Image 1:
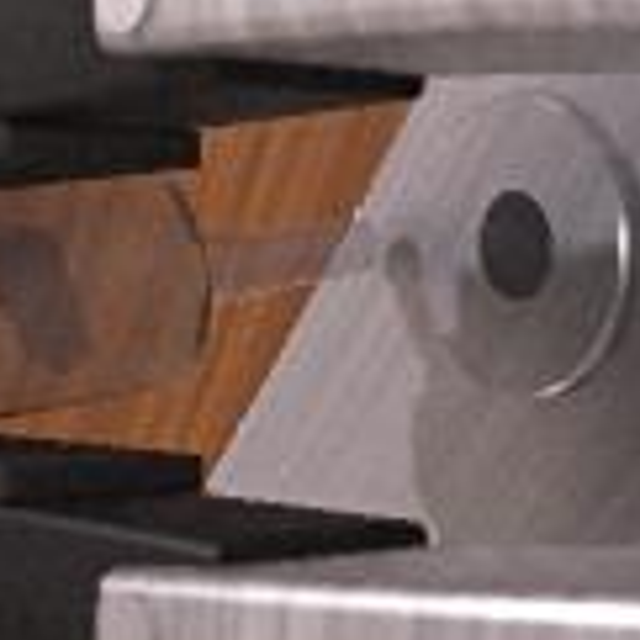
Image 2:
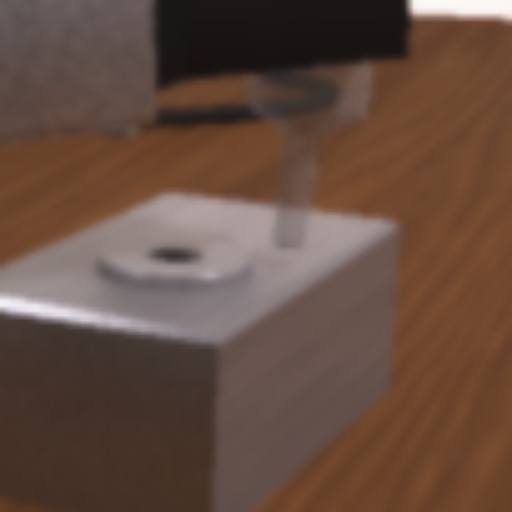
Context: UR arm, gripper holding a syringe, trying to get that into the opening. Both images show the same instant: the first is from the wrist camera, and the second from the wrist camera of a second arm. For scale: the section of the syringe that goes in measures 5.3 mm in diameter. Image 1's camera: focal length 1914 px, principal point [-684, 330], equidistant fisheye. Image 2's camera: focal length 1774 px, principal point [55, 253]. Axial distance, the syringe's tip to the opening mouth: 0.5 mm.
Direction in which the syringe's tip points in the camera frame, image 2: [-0.10, 0.99, 0.13]
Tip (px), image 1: [364, 244]
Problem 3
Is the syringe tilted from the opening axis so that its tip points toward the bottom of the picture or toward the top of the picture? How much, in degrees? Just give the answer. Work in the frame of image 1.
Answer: Up, 5°
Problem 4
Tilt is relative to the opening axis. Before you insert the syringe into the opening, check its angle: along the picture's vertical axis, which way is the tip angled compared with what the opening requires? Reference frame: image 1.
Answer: Up
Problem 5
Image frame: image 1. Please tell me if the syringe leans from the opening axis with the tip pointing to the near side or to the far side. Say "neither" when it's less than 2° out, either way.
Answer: Near side
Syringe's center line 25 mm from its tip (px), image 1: [87, 287]
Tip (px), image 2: [288, 246]
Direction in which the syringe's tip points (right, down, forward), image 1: [0.99, -0.14, 0.05]
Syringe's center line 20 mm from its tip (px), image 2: [305, 105]
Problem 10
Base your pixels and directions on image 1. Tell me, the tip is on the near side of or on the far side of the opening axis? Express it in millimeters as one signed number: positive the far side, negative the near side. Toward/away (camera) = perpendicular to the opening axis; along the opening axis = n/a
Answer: 16.4
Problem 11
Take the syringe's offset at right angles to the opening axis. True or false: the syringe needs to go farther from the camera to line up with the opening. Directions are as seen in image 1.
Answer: False
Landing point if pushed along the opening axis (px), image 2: [288, 250]
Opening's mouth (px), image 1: [514, 245]
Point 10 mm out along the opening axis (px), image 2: [177, 185]
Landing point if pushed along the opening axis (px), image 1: [368, 244]
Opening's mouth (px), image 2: [175, 255]
